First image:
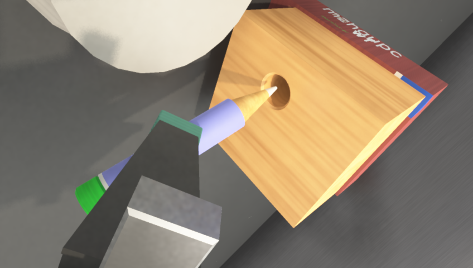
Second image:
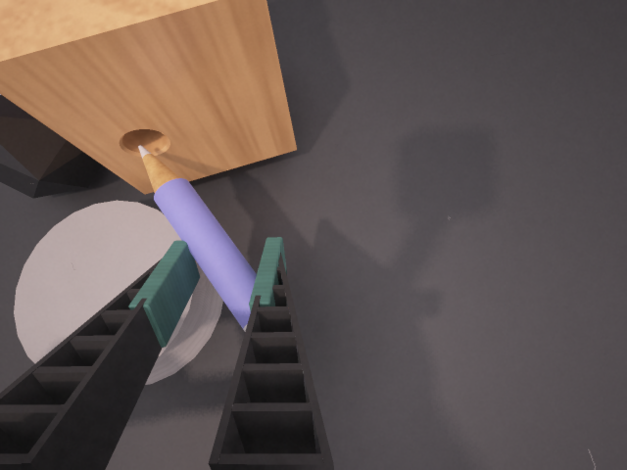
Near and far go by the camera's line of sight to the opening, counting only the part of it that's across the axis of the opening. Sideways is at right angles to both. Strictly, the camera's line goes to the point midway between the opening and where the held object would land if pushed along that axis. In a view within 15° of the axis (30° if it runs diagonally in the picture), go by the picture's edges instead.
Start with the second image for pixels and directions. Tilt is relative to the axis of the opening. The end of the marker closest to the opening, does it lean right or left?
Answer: It leans left.
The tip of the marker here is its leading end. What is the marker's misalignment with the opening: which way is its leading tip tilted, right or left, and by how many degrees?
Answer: Left, 20 degrees
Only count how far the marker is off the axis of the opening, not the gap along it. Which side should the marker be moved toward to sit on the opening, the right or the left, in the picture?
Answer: right
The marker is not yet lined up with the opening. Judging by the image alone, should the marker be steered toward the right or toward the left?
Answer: Toward the right
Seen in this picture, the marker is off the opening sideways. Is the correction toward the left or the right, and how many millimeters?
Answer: Toward the right, 2.2 mm
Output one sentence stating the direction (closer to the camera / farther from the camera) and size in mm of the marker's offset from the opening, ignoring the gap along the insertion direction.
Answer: The marker is 1.3 mm farther from the camera.
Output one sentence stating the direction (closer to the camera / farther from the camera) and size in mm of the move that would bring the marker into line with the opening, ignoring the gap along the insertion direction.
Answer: Move it 1.3 mm closer to the camera.
